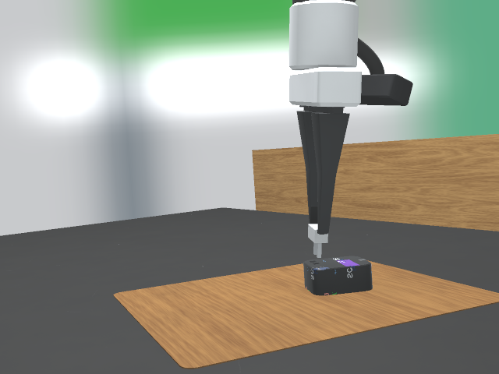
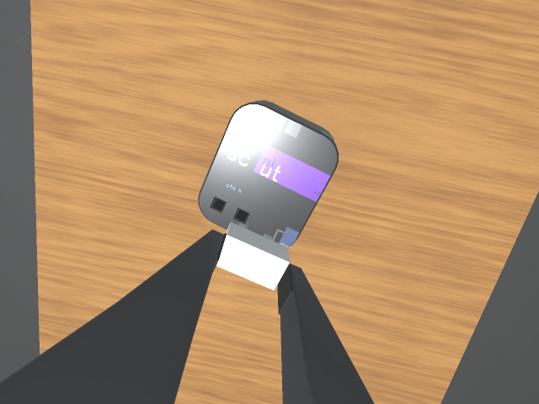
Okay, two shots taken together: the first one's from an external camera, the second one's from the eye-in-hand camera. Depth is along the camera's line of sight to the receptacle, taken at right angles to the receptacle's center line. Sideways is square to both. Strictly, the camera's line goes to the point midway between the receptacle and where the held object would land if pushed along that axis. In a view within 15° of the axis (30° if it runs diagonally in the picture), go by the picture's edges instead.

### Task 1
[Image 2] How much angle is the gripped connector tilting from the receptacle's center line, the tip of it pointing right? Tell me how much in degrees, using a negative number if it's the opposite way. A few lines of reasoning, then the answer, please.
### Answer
Tip at (254, 233)
20 mm back along its center line: (252, 252)
If it were straight, that would be at (246, 253)
The difference has a component of 5.2 px right
At about 2.57 px/mm, that's 5.2 / 2.57 = 2.0 mm
Its tail end leans asin(2.0 / 20) = 6° that way, so its tip points left
Answer: -6
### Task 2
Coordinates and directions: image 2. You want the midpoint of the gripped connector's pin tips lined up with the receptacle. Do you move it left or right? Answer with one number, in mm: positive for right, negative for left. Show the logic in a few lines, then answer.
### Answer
Tip at (254, 233), receptacle at (229, 210)
Gap along the axis ≈ 9.3 mm
Pushed straight in, it lands at (257, 225)
Its miss has a component of 31.5 px right
Scale that way ≈ 2.15 px/mm
Offset = 31.5 / 2.15 = 14.7 mm
Answer: -14.7
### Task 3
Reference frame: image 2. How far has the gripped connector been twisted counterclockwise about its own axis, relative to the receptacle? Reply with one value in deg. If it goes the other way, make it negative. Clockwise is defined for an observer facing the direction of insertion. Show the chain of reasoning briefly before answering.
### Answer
Across its tip, its midline runs from (238, 225) to (270, 240)
Matched to the receptacle, that would run from (238, 226) to (270, 239)
So it's rolled about 1° clockwise
Answer: -1
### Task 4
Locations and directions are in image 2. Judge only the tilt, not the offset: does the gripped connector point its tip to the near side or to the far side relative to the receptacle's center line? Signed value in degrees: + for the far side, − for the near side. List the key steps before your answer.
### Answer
Tip at (254, 233)
20 mm back along its center line: (252, 252)
If it were straight, that would be at (246, 253)
The difference has a component of 2.7 px to the near side
At about 2.31 px/mm, that's 2.7 / 2.31 = 1.2 mm
Its tail end leans asin(1.2 / 20) = 3° that way, so its tip points to the far side
Answer: 3
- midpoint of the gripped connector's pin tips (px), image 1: (317, 255)
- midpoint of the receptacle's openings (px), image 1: (314, 262)
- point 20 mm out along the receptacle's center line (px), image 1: (313, 242)
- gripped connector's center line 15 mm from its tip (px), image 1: (317, 240)
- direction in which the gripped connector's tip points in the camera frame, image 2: [0.00, -0.30, 0.95]
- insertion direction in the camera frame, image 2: [0.12, -0.31, 0.94]
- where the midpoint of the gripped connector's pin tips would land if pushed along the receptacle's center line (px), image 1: (317, 265)
